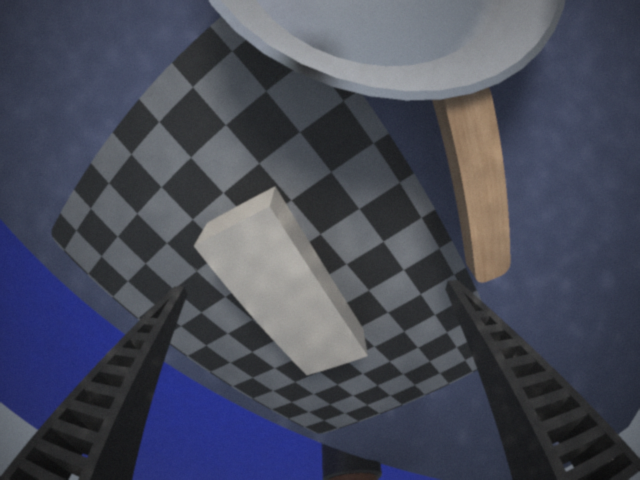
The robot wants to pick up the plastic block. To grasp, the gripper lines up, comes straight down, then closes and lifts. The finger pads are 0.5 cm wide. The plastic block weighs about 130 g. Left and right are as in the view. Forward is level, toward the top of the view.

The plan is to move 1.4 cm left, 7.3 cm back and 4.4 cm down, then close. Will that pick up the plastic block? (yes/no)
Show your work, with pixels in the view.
Open fingertips: [214, 331] and [377, 330]
Their height above the table: 1.5 cm
Way in: clear.
The fingers overlap it by 1.1 cm from their tips.
Width at the pads: 4.9 cm
Once gripped, the pads press on it about 20° from head-on.
Weight: about 130 g
Center of mass: [292, 296], 3.3 cm horizontally from the middle of where it's gripped
The pads can hold that.
Answer: yes
